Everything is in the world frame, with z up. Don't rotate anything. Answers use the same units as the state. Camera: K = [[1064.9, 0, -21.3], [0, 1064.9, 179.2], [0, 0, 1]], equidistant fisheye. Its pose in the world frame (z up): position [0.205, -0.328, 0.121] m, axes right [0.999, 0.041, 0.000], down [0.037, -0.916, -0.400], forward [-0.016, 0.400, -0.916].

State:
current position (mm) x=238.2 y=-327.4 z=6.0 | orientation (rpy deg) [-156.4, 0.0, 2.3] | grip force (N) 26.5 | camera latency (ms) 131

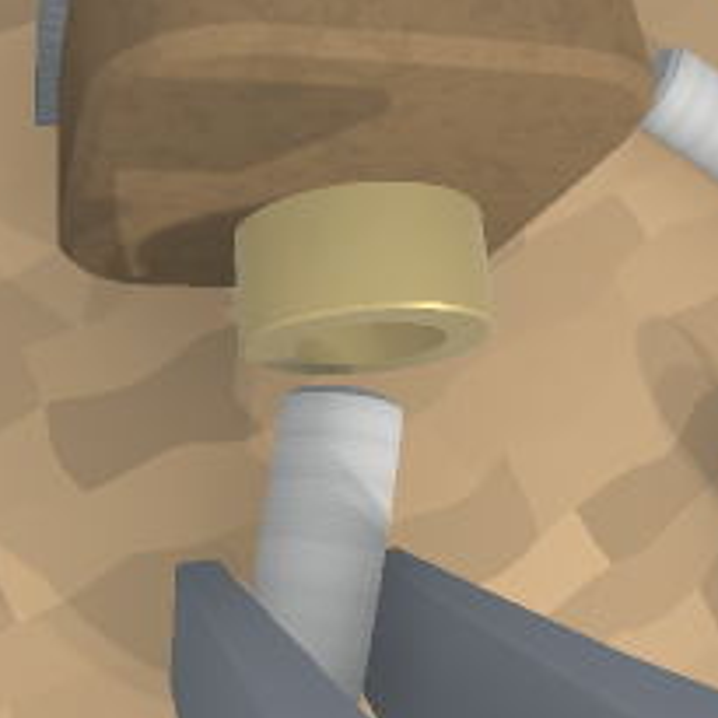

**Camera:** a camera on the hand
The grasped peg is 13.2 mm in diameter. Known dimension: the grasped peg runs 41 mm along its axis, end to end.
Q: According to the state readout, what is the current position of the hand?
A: x=238.2 y=-327.4 z=6.0
